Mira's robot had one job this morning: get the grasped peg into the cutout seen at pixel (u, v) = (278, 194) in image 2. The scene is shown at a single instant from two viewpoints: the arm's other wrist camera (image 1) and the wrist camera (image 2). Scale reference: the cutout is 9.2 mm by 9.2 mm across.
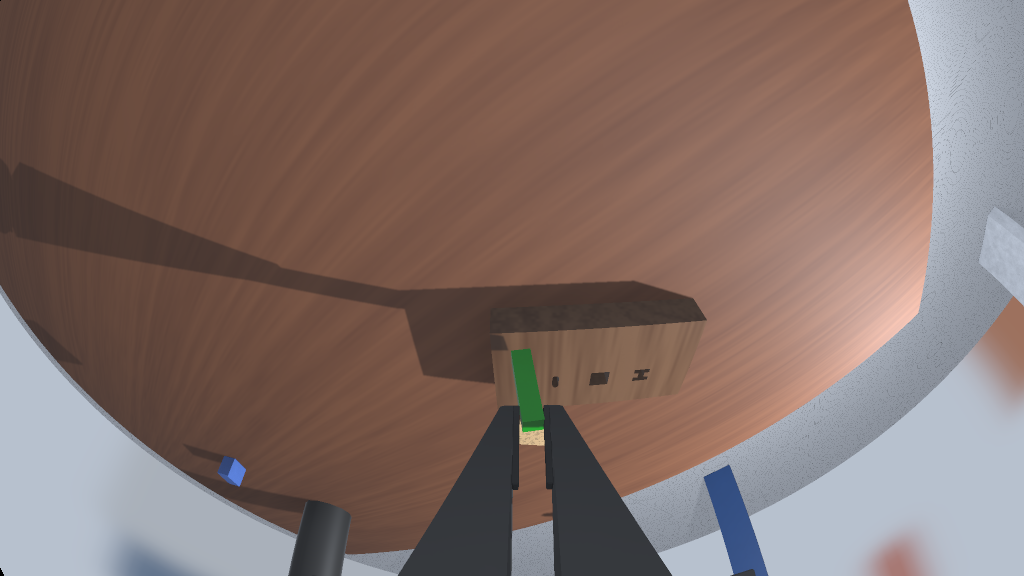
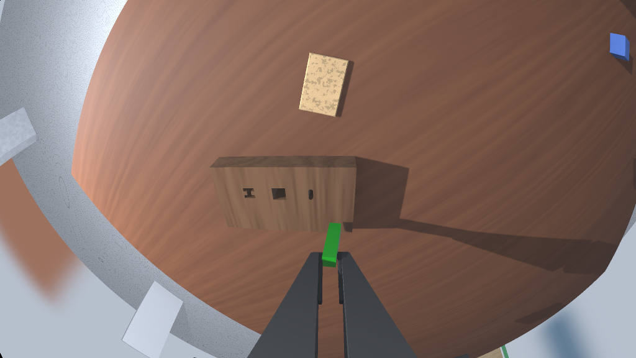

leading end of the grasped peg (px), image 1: [520, 355]
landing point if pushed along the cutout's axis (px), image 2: [335, 223]
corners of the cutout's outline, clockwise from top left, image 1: [591, 373], [609, 371], [607, 384], [588, 385]

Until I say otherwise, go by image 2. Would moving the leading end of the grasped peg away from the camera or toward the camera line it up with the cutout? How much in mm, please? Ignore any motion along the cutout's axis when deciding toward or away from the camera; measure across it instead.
toward, 16 mm
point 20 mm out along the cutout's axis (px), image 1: [607, 412]
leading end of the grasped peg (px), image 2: [335, 227]

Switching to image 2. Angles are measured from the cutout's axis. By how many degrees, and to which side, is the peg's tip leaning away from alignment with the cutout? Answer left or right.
6 degrees, right
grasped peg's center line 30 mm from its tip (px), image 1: [531, 417]

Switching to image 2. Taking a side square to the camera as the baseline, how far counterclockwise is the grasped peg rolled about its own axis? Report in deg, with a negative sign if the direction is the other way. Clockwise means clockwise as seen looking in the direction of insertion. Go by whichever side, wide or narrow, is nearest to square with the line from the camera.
7
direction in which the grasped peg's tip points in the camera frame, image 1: [-0.13, -0.64, 0.76]
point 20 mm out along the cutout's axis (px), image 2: [271, 212]

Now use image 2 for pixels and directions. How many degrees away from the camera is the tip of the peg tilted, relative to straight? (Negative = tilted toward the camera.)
4°

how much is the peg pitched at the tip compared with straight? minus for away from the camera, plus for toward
-4°
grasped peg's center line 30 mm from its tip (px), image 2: [329, 257]
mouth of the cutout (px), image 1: [599, 378]

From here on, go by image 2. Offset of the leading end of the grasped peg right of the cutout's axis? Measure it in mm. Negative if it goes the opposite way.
42
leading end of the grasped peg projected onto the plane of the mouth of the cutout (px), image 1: [520, 347]
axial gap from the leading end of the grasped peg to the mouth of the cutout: 5 mm

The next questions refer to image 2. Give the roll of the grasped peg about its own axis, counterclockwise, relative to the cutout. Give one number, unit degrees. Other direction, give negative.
0
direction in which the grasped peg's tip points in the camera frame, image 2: [0.15, -0.41, 0.90]

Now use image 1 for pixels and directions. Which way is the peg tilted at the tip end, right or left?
Left

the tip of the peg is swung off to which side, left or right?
left
